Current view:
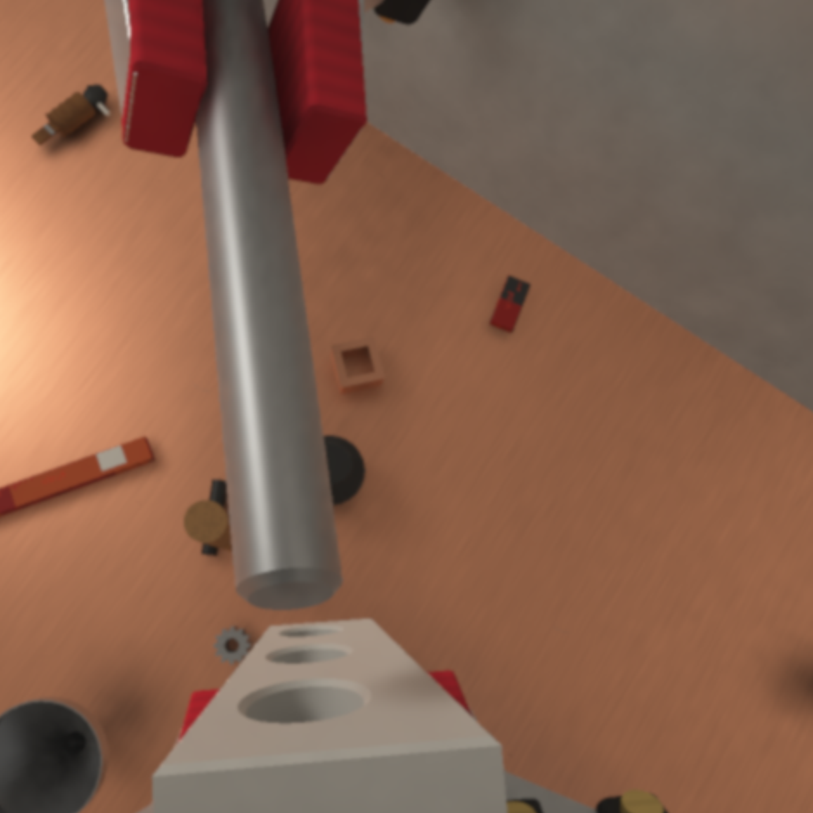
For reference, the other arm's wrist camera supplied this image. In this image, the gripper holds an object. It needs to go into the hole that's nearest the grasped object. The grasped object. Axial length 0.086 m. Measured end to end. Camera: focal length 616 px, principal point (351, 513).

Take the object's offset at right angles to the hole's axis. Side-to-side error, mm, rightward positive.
-0.8 mm
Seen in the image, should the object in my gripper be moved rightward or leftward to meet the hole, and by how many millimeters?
Rightward, 0.8 mm
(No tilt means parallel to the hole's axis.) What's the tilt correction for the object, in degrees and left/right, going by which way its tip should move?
3° left
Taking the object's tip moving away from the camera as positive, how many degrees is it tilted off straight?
-12°
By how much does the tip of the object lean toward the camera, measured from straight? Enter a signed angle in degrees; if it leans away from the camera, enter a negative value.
12°
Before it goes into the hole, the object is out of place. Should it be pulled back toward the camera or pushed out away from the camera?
Pushed out
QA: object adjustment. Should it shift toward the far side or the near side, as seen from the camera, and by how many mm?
Far side, 8.3 mm
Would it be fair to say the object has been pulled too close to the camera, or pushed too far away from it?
pulled
